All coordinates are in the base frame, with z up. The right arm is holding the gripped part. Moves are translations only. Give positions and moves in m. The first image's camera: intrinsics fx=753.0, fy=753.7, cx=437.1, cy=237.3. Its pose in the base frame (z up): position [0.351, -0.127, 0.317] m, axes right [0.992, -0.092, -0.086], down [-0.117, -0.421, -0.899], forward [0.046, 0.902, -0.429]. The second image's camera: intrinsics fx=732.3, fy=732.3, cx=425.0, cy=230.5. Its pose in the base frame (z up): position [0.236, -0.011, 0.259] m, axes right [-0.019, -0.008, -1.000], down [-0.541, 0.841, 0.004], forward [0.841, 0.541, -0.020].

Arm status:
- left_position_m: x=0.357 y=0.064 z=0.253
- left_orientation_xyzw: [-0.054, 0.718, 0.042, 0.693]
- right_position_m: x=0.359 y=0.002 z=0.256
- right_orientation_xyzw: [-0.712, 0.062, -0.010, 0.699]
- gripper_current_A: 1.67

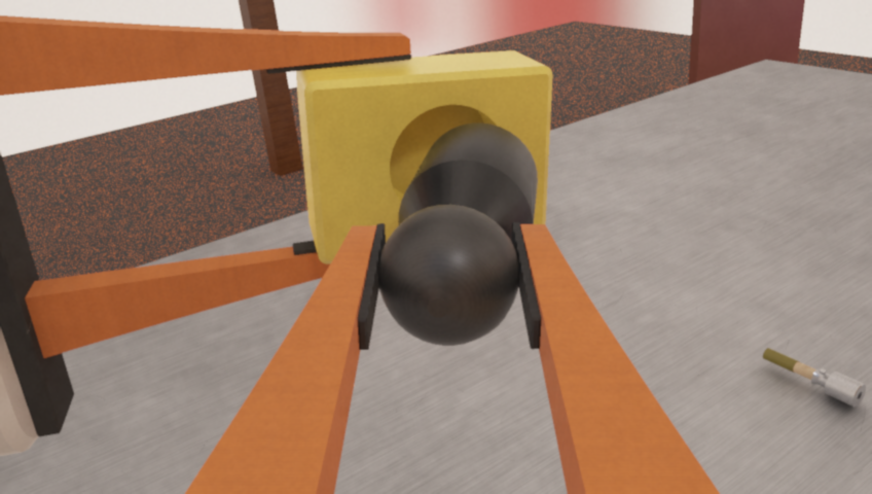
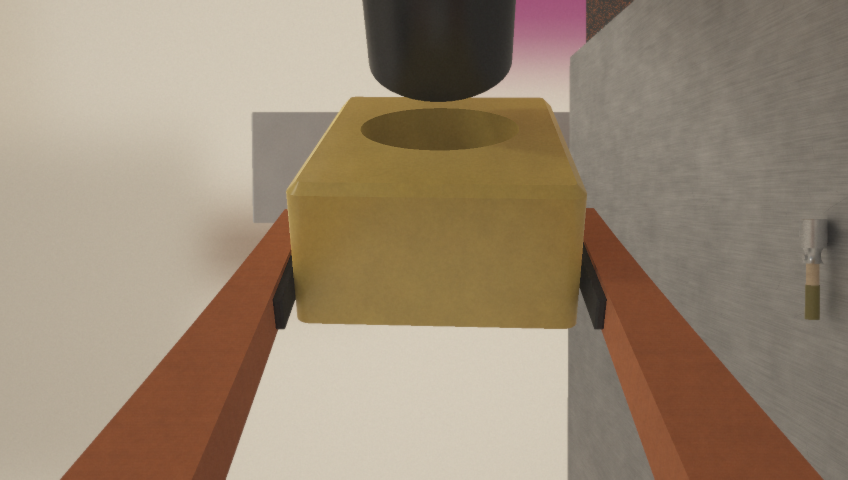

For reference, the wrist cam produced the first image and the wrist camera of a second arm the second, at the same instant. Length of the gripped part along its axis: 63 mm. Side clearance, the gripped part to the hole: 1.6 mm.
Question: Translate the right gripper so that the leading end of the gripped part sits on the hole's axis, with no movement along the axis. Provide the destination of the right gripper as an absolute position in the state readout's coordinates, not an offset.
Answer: x=0.355 y=0.001 z=0.256
